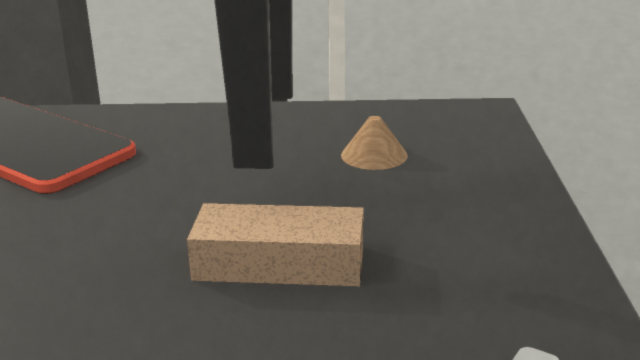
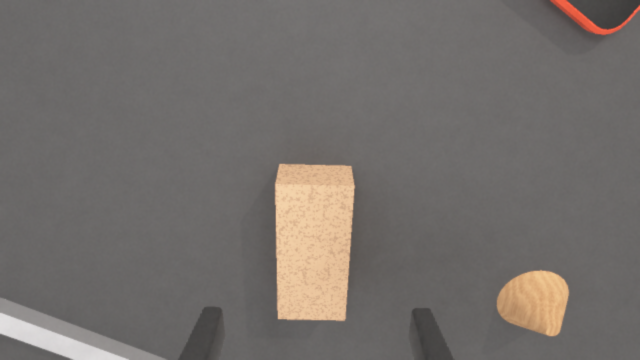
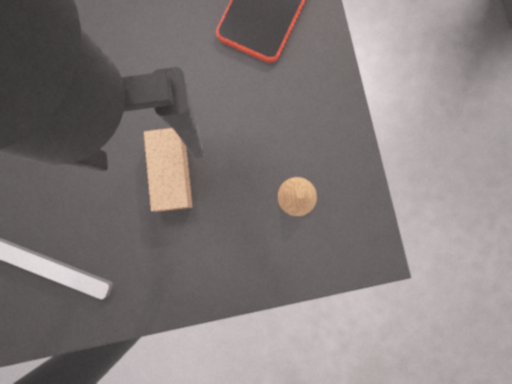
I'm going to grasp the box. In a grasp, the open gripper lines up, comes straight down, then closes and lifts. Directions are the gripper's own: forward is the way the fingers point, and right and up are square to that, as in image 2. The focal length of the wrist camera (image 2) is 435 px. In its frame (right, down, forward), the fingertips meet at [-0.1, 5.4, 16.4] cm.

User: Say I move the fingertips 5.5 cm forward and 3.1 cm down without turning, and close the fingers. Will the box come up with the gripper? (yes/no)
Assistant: yes
